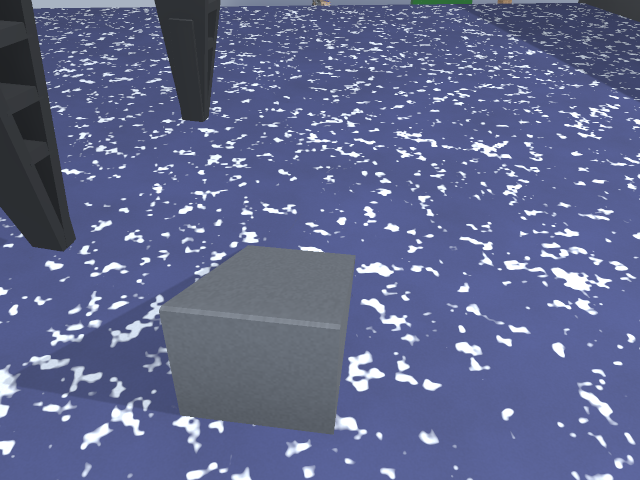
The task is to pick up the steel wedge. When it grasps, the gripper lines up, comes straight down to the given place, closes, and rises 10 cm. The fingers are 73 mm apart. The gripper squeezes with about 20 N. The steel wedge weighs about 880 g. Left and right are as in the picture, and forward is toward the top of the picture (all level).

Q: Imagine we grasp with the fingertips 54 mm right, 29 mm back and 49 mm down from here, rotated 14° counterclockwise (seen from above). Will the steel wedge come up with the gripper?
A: No.
